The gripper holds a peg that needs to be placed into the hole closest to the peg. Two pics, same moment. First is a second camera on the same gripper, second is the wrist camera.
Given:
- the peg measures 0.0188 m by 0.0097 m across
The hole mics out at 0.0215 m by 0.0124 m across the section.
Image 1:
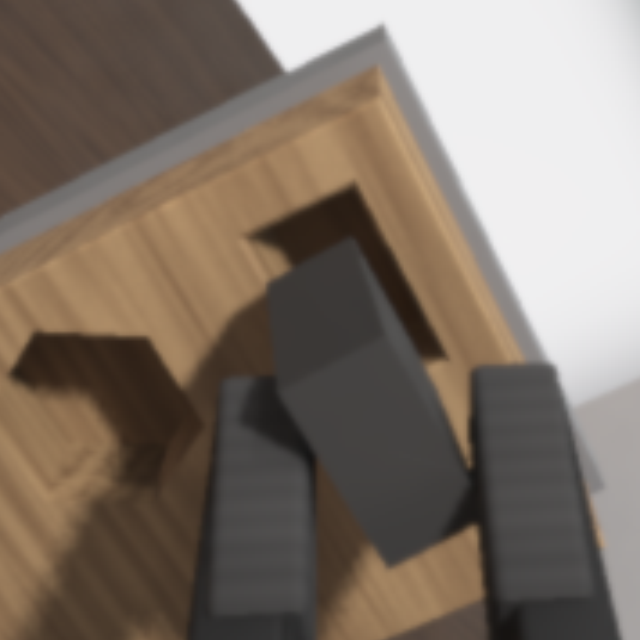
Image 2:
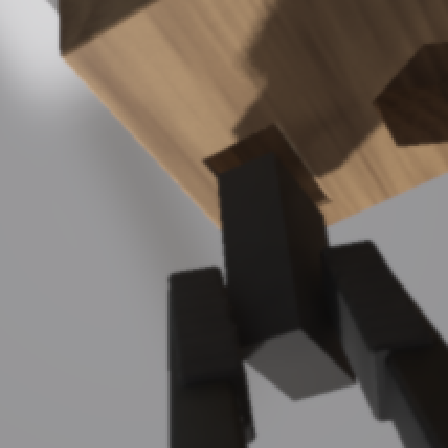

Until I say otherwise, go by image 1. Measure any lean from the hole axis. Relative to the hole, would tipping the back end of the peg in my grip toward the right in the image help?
No
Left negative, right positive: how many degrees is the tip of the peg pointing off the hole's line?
-5.2°
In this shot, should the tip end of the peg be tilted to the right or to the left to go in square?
It should be tilted to the right.
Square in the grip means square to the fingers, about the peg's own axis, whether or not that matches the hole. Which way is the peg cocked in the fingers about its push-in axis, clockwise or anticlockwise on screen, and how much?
anticlockwise, 25.0°
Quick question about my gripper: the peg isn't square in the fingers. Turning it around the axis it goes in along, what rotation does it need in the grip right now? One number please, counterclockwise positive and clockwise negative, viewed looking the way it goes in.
-25.0°
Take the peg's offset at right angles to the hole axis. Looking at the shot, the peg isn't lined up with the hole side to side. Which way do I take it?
Left
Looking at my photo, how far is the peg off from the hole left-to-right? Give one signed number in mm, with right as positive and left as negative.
+1 mm
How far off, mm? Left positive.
-1 mm
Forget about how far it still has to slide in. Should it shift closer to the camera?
Yes
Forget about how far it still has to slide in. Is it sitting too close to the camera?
No
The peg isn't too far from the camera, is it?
Yes, it is.
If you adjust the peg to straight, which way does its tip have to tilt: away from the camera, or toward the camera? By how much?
Toward the camera, 4.1 degrees
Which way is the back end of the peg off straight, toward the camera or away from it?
Toward the camera, by 4.1°.
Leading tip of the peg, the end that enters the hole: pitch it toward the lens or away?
Toward the lens
